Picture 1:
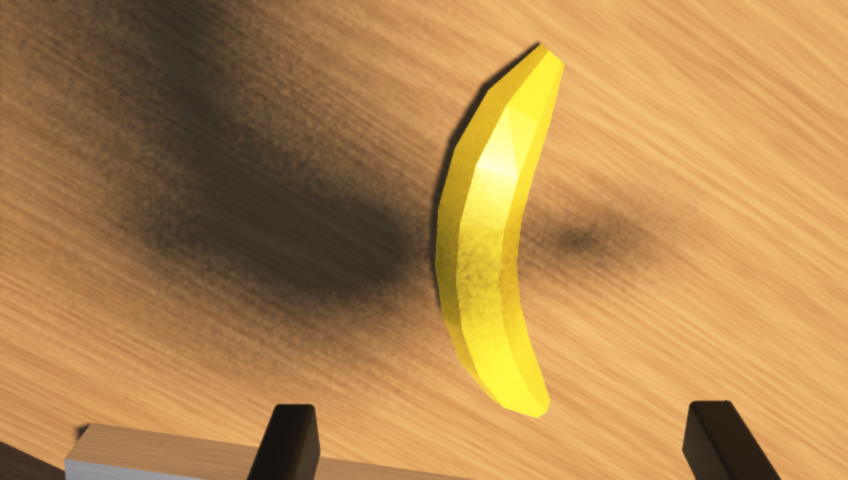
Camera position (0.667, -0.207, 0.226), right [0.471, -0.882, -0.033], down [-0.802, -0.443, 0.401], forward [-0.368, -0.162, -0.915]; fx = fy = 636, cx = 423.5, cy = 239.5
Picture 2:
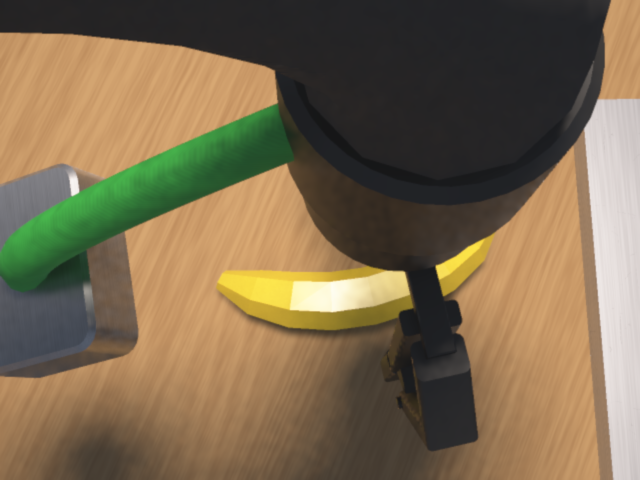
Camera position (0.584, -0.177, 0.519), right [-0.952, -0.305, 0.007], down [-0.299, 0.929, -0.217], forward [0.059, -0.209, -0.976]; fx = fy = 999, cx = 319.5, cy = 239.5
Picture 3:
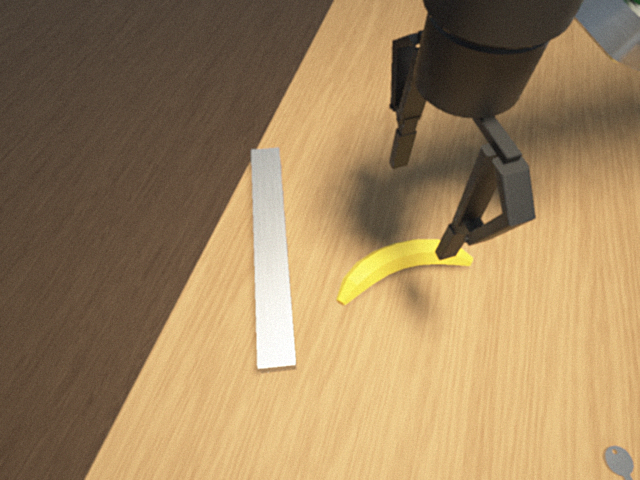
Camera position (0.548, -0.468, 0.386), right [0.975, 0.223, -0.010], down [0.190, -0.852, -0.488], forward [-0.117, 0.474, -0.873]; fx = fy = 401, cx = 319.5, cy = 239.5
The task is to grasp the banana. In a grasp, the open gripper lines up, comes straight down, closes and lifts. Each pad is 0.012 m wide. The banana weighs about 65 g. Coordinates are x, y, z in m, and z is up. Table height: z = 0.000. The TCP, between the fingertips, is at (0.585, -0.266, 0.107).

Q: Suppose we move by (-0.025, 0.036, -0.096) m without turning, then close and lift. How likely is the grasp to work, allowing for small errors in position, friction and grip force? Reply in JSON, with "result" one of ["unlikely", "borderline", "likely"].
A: {"result": "unlikely"}

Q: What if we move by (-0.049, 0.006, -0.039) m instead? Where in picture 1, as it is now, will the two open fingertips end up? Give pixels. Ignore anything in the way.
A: (262, 446) and (529, 445)

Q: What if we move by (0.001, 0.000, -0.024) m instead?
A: (336, 366) and (656, 362)

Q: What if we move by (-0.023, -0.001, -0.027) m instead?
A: (304, 423) and (602, 421)

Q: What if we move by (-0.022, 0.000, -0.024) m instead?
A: (302, 424) and (606, 422)

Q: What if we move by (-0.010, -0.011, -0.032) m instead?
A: (358, 393) and (656, 390)
